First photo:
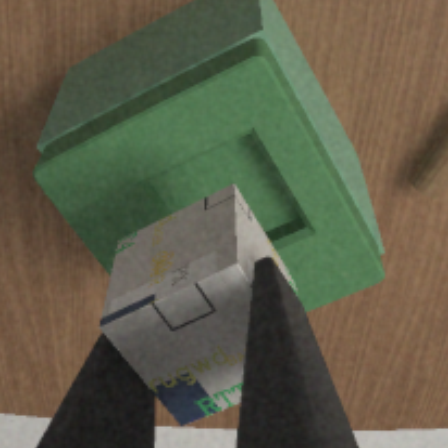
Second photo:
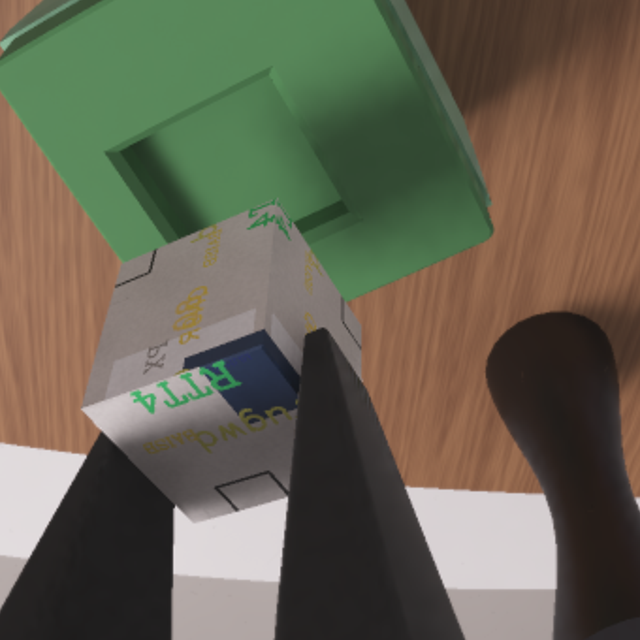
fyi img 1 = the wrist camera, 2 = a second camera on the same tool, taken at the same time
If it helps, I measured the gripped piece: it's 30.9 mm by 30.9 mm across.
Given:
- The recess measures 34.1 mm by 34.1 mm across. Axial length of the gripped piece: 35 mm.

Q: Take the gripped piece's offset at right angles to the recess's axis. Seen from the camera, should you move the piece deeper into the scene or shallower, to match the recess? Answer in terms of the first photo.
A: Deeper
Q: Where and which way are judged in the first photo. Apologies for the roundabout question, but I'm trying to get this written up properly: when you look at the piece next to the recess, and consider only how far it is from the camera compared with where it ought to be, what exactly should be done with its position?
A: Move it farther from the camera
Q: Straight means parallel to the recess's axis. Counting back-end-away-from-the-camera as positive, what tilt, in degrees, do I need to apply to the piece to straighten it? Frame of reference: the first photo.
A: 6 degrees
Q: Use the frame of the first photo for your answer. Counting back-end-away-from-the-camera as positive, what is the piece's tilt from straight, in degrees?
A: -6 degrees
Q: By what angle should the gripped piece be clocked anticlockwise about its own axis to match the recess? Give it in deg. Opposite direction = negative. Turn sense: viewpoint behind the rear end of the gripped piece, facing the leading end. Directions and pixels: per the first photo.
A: 0
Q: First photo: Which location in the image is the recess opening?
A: (224, 210)
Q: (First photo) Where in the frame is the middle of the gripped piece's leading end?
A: (208, 261)
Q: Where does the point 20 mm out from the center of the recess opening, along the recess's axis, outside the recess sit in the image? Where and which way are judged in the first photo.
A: (222, 253)
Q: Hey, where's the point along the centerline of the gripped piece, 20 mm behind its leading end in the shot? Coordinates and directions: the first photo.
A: (207, 310)
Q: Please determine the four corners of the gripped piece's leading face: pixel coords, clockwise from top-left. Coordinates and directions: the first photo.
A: (119, 239), (234, 182), (295, 281), (186, 331)
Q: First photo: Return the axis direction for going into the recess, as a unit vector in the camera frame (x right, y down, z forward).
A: [-0.02, -0.50, 0.87]
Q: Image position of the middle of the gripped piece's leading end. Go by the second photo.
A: (242, 294)
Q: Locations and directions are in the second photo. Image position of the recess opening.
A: (234, 186)
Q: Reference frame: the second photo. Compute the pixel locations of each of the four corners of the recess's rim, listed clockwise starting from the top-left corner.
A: (117, 155), (268, 78), (349, 217), (205, 282)
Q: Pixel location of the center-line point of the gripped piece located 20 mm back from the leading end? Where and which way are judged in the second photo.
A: (232, 375)
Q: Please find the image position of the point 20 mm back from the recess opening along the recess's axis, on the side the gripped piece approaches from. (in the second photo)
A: (228, 239)
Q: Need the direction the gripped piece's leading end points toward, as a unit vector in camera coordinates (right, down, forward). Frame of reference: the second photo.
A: [0.02, -0.58, 0.81]
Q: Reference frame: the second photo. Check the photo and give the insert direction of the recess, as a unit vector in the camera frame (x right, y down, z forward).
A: [-0.02, -0.50, 0.87]
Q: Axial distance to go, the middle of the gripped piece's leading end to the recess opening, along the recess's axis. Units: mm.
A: 30.0 mm
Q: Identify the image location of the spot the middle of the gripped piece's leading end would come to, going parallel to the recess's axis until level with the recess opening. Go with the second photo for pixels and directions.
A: (250, 208)
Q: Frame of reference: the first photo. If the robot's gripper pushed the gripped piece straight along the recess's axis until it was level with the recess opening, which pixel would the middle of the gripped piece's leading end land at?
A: (213, 195)
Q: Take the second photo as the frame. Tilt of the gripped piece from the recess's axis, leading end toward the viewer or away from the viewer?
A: toward
